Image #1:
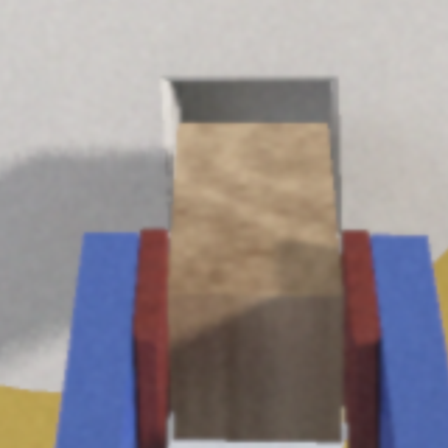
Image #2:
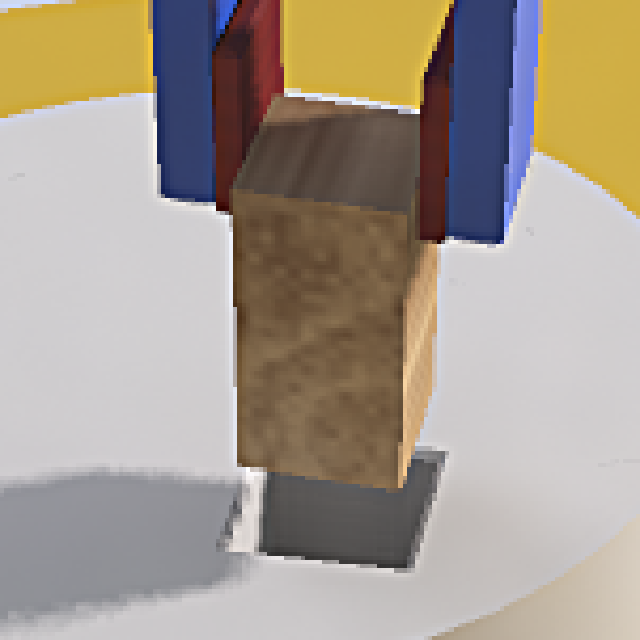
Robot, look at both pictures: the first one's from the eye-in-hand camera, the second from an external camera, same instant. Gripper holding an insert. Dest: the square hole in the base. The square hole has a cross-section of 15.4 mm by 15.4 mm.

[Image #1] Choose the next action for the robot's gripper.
Swing the insert's rear end 3 deg to the left and 3 deg nearer to the camera, pivoting on its tip. Then push it straight in.
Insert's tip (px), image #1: (253,189)
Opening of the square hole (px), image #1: (252,158)
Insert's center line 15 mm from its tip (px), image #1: (254,278)
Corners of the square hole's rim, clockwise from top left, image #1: (169,84), (330,84), (334,230), (176,229)
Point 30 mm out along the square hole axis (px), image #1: (239,321)
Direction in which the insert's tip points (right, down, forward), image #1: [0.09, -0.32, 0.94]
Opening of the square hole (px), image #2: (334,498)
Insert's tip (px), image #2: (337,427)
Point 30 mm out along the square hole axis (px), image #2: (325,205)
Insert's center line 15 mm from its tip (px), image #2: (338,286)
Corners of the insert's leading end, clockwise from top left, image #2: (278,366), (433,389), (400,491), (238,466)
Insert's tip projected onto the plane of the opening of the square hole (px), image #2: (339,495)
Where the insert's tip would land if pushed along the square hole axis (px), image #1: (256,153)
